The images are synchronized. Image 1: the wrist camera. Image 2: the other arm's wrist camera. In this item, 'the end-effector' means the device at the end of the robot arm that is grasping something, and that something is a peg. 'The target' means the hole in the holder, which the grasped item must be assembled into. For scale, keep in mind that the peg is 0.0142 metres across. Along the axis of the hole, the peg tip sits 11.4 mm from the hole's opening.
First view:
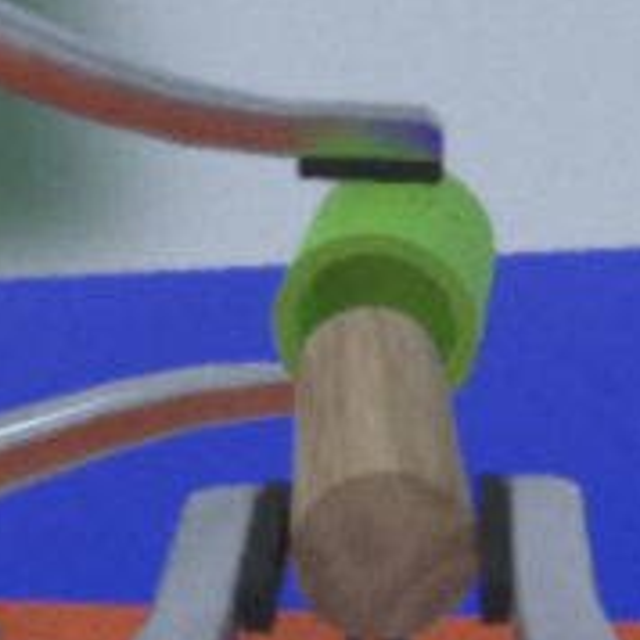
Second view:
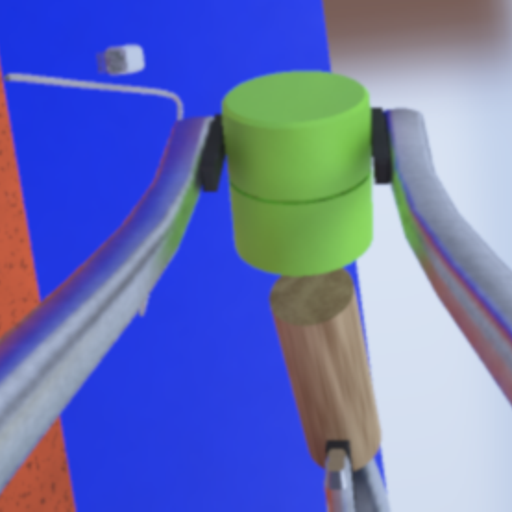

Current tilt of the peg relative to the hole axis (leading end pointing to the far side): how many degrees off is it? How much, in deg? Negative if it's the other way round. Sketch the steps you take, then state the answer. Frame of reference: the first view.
Leading end at (369, 375)
30 mm back along its center line: (381, 509)
If it were straight, that would be at (314, 542)
The difference has a component of 47.5 px to the near side
At about 10.48 px/mm, that's 47.5 / 10.48 = 4.5 mm
Its rear end leans asin(4.5 / 30) = 9° that way, so its leading end points to the far side
=> 9
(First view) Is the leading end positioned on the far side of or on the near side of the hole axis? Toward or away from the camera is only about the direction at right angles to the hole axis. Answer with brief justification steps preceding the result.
The first view: leading end at (369, 375), hole at (374, 330)
The second view: leading end at (311, 291), hole at (304, 235)
Let g be the gap along the axis, d the offset away from the first view's camera, and s the offset to the right in the first view
s ≈ 0.9 mm
In the first view it looks 4.3 mm out along the axis: 0.45 g + 0.9 d - 0.01 s = 4.3
In the second view it looks 9.2 mm out along the axis: 0.85 g + 0.11 d - 0.51 s = 9.2
Solving: g = 11.5 mm, d = -1.0 mm
=> near side
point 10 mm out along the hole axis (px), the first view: (360, 373)
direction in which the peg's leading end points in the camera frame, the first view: [-0.12, -0.35, 0.93]
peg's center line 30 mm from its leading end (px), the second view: (338, 409)
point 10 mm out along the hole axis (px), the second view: (307, 289)
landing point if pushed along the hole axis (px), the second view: (308, 231)
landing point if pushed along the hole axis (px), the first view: (385, 326)
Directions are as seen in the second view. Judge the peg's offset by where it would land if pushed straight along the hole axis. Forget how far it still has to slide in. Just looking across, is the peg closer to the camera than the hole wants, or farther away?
farther away
